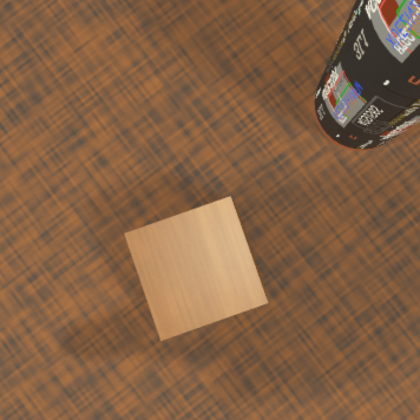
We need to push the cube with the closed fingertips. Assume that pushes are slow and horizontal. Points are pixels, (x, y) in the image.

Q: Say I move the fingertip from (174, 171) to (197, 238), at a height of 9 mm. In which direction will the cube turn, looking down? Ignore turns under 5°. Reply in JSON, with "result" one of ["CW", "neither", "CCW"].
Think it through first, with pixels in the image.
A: In the image, it goes mostly down.
The center of mass is at (203, 263). Projected to the push's height, it's at (206, 260).
The push's line passes through the center of mass.
Pushing down, through the center of mass, slides it with almost no turn.
Answer: {"result": "neither"}
